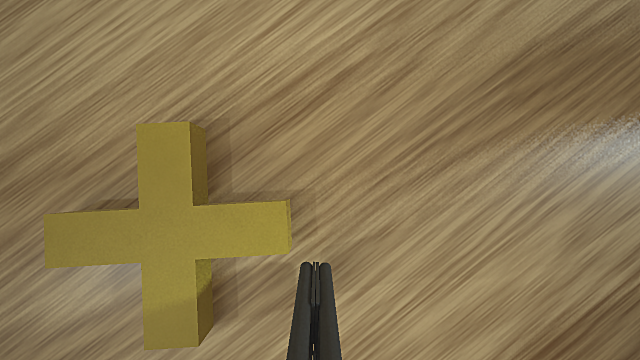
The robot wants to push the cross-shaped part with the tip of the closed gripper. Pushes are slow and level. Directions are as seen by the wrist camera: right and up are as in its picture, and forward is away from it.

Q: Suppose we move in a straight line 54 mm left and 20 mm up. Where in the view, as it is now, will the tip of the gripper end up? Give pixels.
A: (205, 243)

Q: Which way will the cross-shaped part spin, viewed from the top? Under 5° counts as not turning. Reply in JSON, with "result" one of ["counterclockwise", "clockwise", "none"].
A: {"result": "counterclockwise"}
